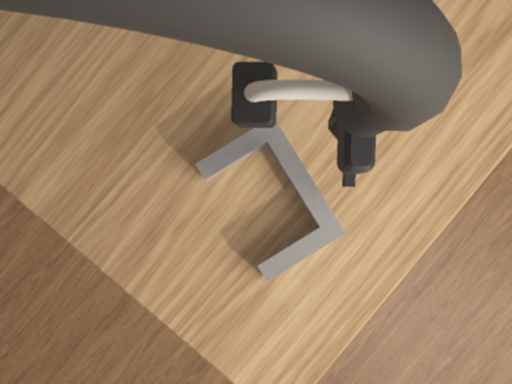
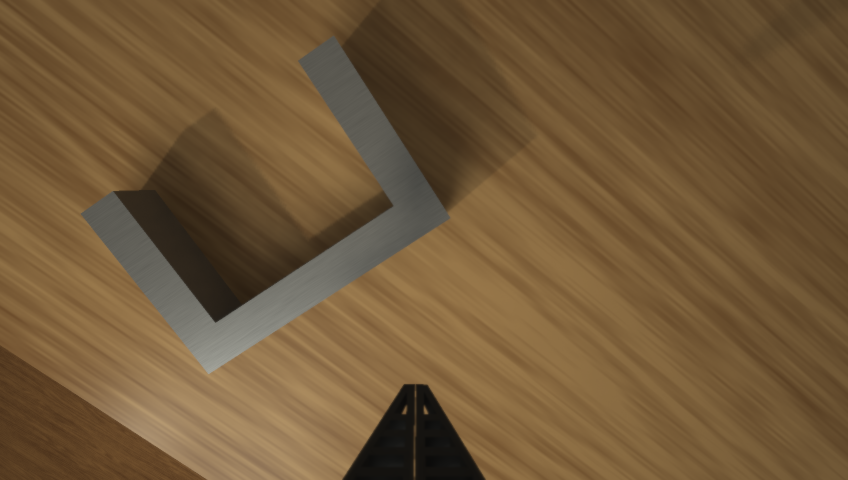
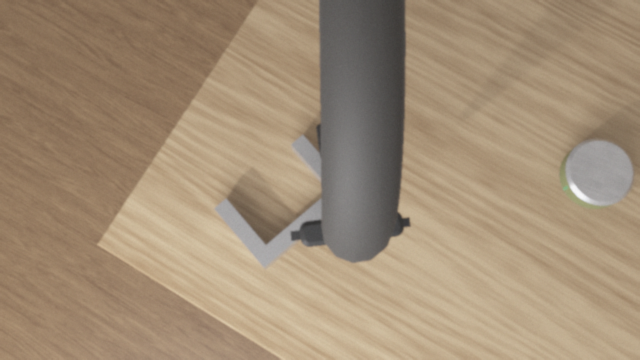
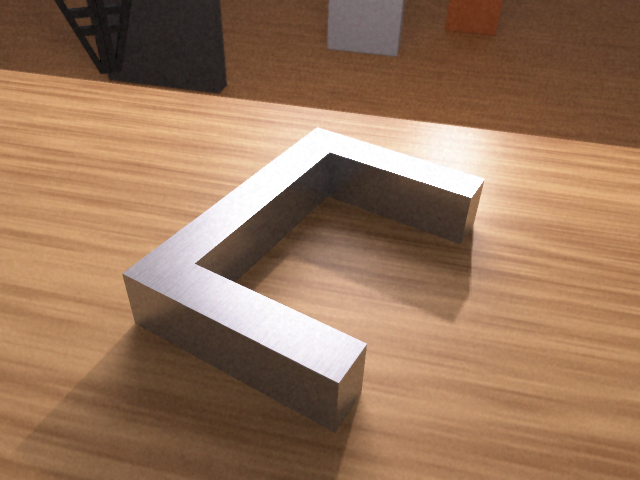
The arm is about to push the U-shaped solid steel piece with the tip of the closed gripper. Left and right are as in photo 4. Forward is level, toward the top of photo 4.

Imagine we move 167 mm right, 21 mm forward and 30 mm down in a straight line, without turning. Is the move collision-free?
Yes.
